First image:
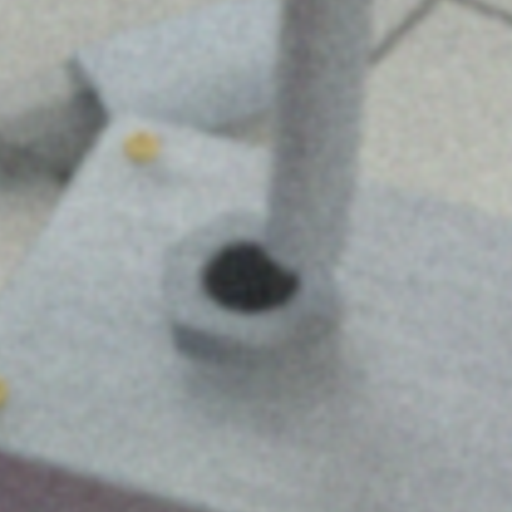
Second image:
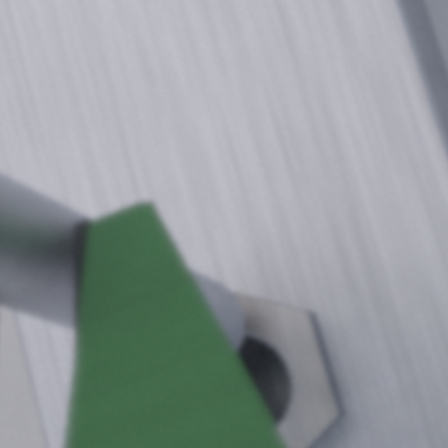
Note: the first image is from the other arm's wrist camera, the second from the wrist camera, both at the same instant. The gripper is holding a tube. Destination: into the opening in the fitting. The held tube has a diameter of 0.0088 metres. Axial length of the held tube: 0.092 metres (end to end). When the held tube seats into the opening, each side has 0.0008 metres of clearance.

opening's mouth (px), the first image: [251, 275]
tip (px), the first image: [306, 241]
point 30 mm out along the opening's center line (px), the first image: [239, 58]
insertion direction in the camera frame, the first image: [-0.05, 0.61, 0.79]
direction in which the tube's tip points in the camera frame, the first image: [-0.13, 0.59, 0.79]
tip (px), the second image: [201, 324]
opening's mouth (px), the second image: [238, 386]
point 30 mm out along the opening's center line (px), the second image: [162, 386]
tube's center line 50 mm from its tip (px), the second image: [26, 251]
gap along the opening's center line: 7 mm
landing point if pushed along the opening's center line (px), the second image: [217, 326]
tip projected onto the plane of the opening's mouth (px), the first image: [307, 289]

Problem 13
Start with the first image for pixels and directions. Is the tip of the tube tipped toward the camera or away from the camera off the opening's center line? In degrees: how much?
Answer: away, 1.6°

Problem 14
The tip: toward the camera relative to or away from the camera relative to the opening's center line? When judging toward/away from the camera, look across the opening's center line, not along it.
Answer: toward

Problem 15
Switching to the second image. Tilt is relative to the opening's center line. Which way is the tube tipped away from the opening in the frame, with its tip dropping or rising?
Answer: dropping

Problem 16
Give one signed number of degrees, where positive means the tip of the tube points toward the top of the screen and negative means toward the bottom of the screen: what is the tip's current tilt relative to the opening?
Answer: -4.4

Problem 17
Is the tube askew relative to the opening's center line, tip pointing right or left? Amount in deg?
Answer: right, 1.5°
